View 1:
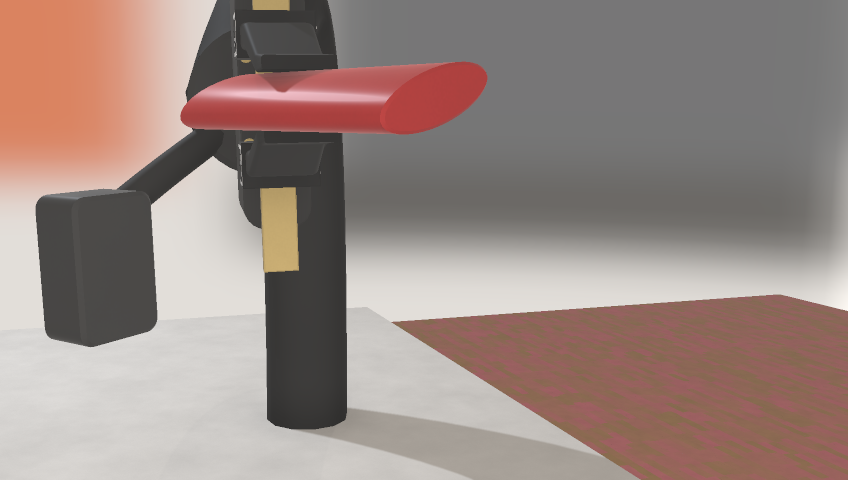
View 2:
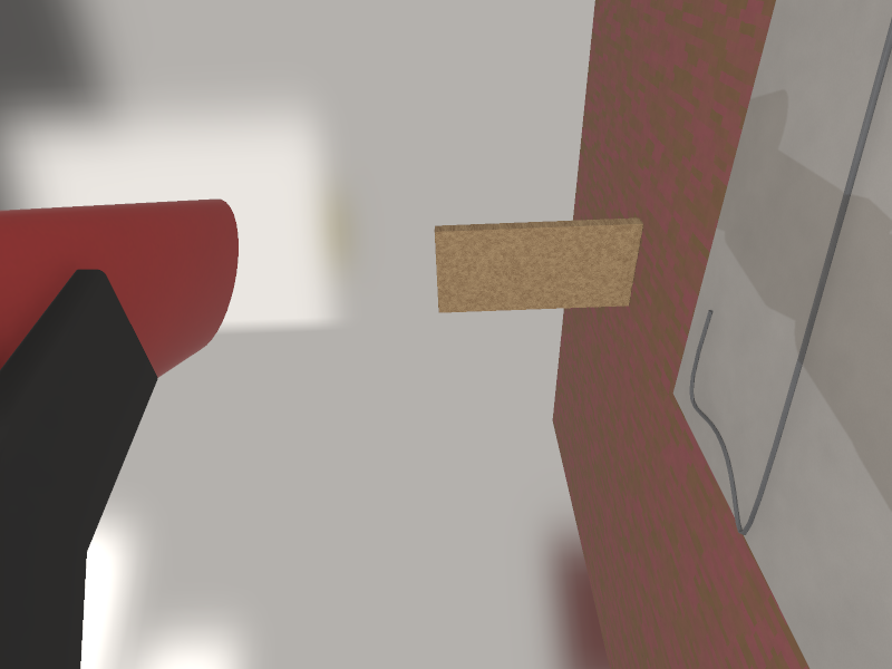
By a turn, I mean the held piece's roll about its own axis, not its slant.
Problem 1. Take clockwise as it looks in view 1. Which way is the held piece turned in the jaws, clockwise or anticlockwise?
anticlockwise
